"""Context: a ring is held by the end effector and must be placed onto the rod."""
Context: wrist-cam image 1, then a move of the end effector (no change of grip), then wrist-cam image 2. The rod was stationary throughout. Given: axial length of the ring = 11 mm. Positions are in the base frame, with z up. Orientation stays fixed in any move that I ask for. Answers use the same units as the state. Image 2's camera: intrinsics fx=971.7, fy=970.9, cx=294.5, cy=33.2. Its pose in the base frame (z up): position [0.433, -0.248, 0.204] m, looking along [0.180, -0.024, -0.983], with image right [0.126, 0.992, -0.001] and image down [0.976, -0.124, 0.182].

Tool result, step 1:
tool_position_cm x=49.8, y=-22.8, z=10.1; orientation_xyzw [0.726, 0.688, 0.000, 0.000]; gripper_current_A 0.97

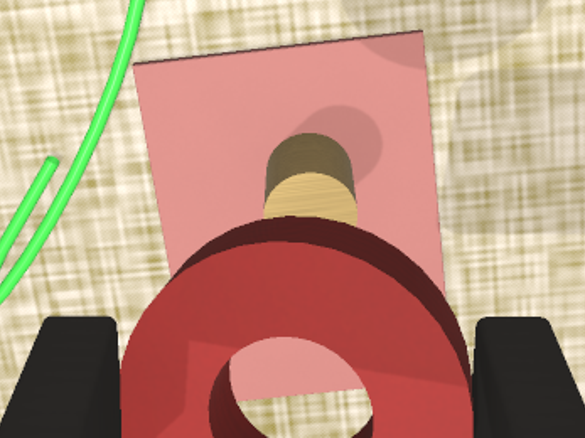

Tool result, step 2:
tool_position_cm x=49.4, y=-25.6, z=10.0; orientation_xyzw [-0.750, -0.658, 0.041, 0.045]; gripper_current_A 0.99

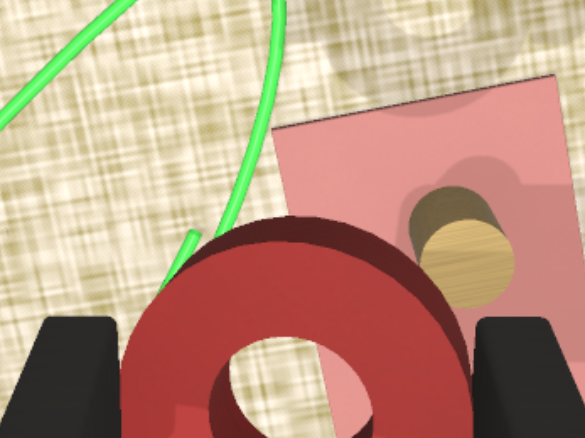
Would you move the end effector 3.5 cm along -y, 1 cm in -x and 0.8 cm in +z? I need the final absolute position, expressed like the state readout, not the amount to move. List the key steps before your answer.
Now at x=49.4, y=-25.6, z=10.0
Move by x=-1.0, y=-3.5, z=0.8
x: 49.4 - 1.0 = 48.4
y: -25.6 - 3.5 = -29.1
z: 10.0 + 0.8 = 10.8
Final answer: x=48.4, y=-29.1, z=10.8
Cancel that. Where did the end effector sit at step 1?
x=49.8, y=-22.8, z=10.1
